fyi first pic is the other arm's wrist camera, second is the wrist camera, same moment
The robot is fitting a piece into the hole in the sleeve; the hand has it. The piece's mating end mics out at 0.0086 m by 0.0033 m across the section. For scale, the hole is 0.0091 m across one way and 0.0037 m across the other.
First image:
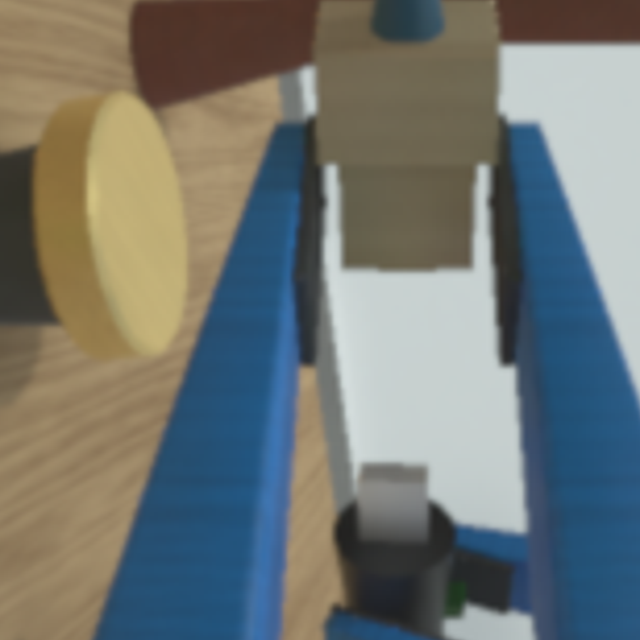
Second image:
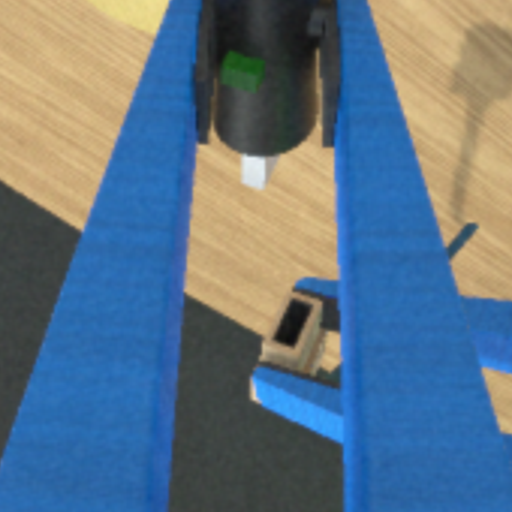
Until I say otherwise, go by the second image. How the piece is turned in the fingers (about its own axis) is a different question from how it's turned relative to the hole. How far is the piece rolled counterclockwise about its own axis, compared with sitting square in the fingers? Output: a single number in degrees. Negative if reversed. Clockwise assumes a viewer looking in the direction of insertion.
-19.2
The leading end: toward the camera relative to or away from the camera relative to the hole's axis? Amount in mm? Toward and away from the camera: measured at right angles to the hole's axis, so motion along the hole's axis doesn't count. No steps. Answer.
Away, 3.9 mm
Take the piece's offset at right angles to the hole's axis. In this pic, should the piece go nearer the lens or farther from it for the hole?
Nearer
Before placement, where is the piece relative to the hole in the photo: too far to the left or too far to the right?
It's too far to the left.
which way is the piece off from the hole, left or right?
left
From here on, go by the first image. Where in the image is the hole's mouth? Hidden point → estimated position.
[407, 248]
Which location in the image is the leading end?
[393, 472]
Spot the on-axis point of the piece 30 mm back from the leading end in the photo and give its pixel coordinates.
[395, 609]
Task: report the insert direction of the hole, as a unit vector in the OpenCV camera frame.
[0.00, -0.83, -0.56]
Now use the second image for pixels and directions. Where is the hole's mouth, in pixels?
[293, 322]
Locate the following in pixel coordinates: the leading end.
[263, 166]
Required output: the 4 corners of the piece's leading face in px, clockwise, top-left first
[263, 143], [283, 148], [263, 190], [243, 183]
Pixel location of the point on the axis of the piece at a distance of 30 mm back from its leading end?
[267, 12]
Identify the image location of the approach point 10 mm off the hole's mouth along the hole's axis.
[295, 295]
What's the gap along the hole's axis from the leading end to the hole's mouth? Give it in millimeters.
40.9 mm
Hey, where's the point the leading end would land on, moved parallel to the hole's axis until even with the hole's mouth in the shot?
[260, 302]
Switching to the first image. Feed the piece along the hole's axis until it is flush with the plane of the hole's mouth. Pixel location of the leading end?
[390, 205]
